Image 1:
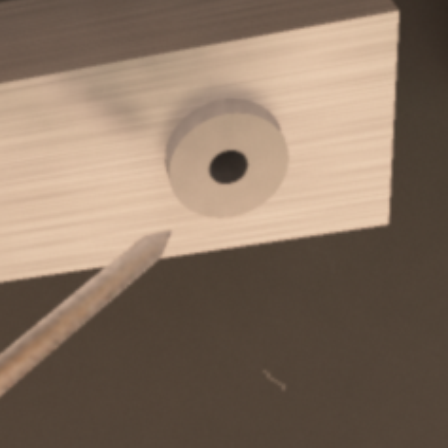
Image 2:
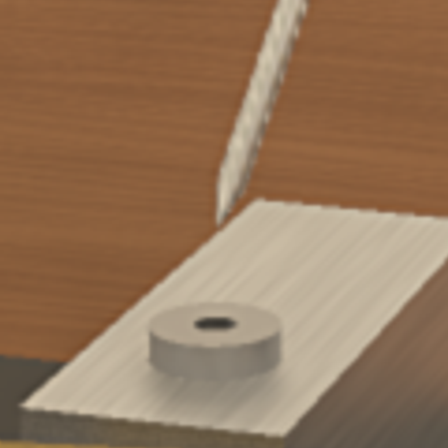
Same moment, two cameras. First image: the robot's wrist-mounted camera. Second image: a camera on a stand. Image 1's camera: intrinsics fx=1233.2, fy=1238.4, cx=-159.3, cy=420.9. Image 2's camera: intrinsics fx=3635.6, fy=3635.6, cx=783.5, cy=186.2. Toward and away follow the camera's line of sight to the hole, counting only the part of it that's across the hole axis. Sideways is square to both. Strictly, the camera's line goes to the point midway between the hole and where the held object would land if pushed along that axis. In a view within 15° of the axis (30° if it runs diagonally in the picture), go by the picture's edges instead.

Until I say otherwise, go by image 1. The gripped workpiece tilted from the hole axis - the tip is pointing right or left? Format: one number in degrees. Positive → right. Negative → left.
30.7
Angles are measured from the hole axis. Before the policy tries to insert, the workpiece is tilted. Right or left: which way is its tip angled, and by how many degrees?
Right, 30.7 degrees
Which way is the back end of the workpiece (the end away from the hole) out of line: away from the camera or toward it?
Toward it
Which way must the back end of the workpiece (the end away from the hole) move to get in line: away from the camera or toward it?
Away from the camera
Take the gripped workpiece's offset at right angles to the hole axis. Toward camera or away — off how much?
1 mm away from the camera.
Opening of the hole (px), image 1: (228, 167)
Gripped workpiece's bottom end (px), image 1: (169, 231)
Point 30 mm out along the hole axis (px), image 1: (274, 308)
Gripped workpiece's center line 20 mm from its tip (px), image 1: (84, 304)
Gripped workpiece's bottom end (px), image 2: (217, 224)
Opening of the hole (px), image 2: (215, 324)
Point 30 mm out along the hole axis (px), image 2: (213, 52)
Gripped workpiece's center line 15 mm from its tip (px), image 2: (261, 96)
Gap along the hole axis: 8 mm
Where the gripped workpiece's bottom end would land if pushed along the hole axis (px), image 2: (218, 298)
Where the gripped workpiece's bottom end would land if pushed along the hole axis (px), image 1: (161, 196)
